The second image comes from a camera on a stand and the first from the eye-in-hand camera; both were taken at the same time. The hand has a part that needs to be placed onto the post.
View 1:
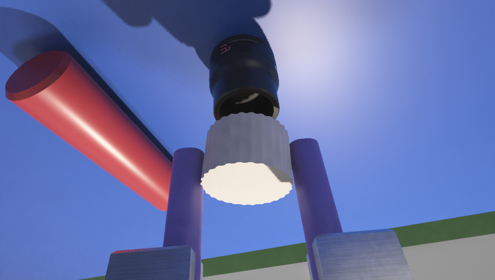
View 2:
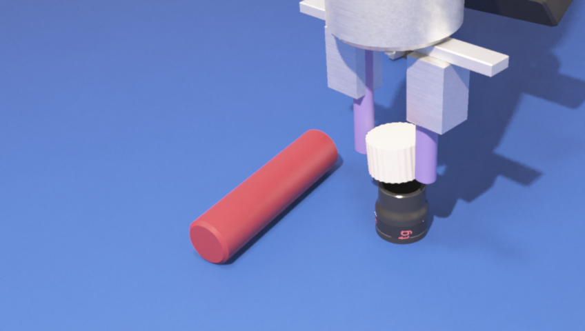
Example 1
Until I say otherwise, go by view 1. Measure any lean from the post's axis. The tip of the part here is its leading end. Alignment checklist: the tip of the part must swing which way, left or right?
left

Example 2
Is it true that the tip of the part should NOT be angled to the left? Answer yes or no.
no

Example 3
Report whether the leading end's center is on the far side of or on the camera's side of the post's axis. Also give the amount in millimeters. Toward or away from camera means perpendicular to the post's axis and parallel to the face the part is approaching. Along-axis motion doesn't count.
far side, 3 mm

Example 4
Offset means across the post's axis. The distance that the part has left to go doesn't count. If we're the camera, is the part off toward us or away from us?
away from us
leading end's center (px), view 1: (247, 139)
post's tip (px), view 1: (246, 112)
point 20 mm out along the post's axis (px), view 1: (250, 154)
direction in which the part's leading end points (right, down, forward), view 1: [0.02, -0.80, 0.60]
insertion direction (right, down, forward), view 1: [-0.07, -0.79, 0.60]
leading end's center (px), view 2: (397, 168)
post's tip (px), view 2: (401, 182)
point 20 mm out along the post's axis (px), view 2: (402, 152)
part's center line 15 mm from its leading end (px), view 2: (395, 143)
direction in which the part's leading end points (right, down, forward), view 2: [0.14, 0.86, 0.49]
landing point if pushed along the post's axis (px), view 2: (397, 184)
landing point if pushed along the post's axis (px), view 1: (245, 118)
